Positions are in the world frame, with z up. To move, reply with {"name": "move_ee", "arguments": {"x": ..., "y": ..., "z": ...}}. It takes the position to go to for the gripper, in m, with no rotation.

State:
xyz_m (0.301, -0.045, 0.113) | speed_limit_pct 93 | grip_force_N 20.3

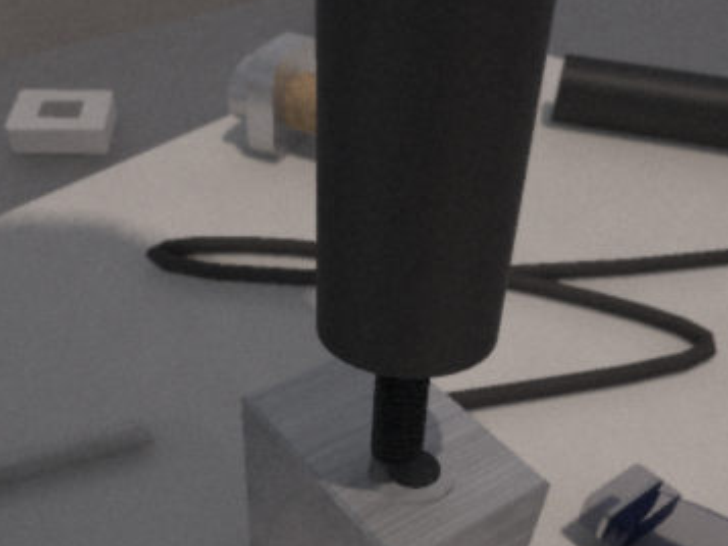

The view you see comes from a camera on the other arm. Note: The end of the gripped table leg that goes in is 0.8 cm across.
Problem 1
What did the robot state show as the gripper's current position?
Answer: (0.301, -0.045, 0.113)
